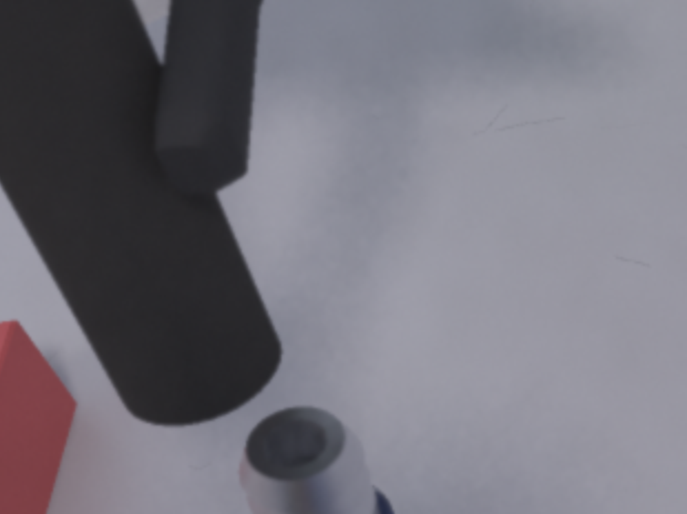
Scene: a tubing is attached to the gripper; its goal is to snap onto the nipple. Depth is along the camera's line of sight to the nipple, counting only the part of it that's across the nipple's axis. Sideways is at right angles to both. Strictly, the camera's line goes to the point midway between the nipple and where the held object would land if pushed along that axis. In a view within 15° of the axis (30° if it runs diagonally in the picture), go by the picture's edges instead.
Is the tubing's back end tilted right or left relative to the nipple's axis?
Left
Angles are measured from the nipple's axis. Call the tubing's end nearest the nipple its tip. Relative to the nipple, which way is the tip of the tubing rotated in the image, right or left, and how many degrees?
Right, 5 degrees
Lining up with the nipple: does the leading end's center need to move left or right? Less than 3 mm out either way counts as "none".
Right
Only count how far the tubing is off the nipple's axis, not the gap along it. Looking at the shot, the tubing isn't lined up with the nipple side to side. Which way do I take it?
Right
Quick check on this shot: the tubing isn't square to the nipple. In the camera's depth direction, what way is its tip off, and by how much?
Toward the camera, 7°
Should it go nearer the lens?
Yes
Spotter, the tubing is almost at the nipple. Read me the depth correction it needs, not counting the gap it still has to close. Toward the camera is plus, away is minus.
+7 mm
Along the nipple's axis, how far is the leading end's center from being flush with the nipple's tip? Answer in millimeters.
5 mm
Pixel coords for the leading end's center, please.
[203, 372]
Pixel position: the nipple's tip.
[295, 442]
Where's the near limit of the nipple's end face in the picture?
[308, 477]
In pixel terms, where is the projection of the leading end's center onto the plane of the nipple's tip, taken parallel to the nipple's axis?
[216, 409]
